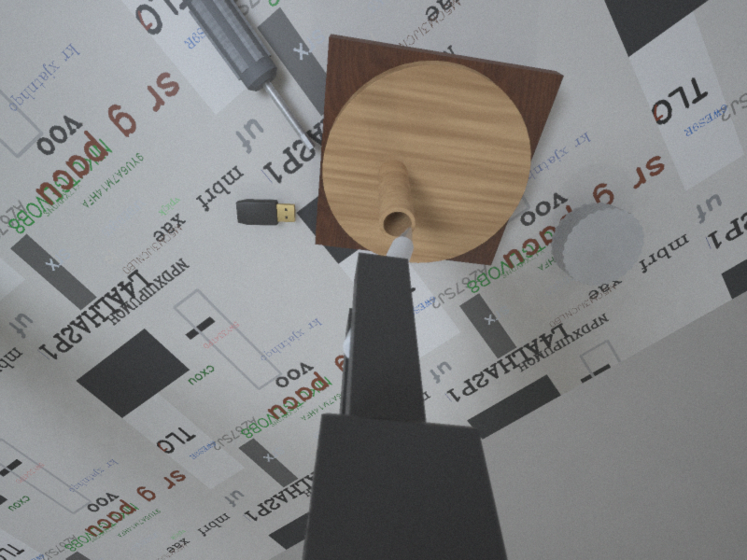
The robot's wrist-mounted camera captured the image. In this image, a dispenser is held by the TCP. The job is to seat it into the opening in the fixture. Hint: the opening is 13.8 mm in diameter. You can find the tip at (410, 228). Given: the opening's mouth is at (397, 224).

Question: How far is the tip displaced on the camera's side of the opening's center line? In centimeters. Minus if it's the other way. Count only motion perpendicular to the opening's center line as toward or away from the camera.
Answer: -0.3

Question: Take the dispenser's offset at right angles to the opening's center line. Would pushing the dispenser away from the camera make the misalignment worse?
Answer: Yes

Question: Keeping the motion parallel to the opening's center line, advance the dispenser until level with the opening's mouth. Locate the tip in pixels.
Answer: (410, 228)

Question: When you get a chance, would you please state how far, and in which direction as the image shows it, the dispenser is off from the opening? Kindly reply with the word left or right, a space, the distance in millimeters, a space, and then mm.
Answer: right 6 mm

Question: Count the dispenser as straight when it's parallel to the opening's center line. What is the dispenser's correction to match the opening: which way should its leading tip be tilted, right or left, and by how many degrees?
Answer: Left, 10 degrees

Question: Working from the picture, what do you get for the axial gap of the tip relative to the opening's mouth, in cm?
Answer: 0.0

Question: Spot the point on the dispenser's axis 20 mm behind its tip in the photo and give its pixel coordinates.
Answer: (404, 242)

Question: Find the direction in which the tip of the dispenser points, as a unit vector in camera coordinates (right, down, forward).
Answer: [0.20, -0.42, 0.88]

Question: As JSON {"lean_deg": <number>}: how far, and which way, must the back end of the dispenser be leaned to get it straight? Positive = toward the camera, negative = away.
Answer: {"lean_deg": -13}

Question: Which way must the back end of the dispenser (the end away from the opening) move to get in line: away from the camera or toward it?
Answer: Away from the camera

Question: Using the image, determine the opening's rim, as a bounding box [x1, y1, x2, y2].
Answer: [383, 211, 411, 236]
